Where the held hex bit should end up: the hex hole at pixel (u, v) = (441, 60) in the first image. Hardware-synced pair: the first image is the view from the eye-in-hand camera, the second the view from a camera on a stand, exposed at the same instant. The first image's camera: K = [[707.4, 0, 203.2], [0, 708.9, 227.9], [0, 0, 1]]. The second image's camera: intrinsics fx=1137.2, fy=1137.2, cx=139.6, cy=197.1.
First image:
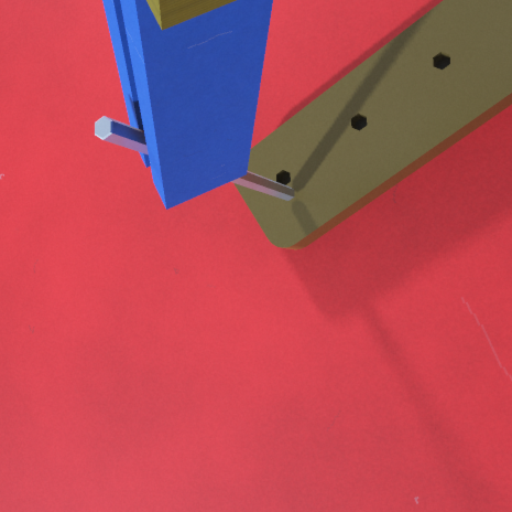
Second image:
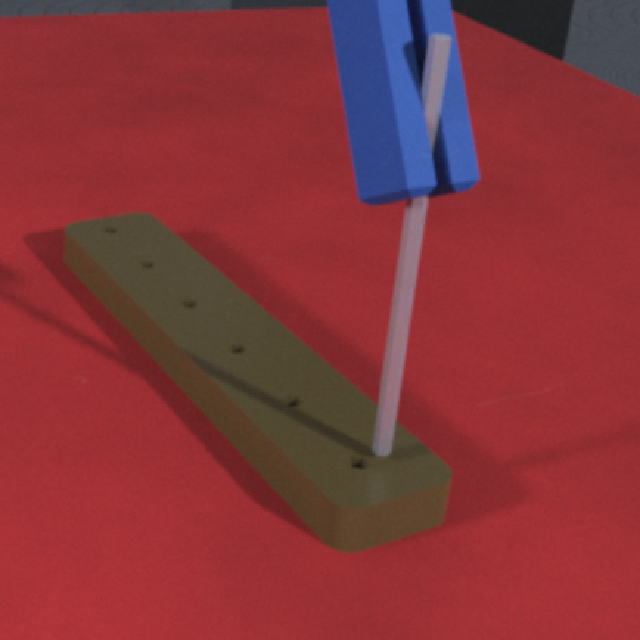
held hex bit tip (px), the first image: [288, 193]
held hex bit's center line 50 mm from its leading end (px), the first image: [186, 157]
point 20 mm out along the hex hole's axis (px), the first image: [426, 29]
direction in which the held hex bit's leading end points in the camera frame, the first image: [0.44, 0.07, 0.90]
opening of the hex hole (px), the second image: [237, 349]
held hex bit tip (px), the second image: [381, 452]
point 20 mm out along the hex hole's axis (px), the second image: [244, 259]
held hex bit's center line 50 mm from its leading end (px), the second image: [419, 183]
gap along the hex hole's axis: 1.4 mm
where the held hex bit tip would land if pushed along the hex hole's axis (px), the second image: [380, 459]
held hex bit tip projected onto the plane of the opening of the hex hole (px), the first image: [290, 194]

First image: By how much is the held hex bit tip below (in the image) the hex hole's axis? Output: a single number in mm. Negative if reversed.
26.1

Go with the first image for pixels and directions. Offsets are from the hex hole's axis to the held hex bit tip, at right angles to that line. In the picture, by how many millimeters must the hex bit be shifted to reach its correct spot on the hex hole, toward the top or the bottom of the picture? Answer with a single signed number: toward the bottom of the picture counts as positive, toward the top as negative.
-26.1 mm

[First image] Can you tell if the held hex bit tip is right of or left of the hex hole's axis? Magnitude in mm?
left, 33.2 mm

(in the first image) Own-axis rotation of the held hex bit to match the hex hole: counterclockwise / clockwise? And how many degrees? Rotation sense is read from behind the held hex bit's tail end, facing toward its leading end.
counterclockwise, 4 degrees

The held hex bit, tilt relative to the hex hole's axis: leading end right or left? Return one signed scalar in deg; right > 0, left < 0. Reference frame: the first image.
0
